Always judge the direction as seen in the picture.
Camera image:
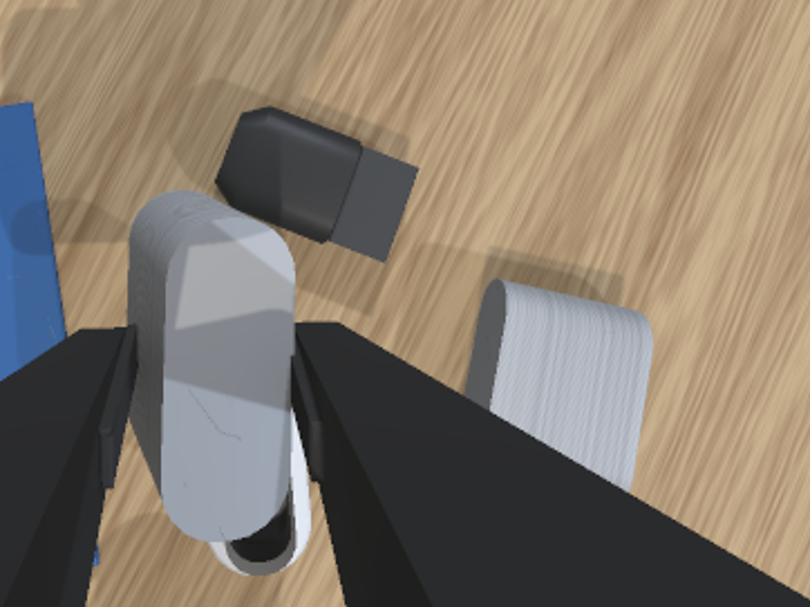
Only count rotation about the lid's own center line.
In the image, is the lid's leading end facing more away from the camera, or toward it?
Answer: away
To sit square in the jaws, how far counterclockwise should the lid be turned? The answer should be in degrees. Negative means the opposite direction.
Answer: 3
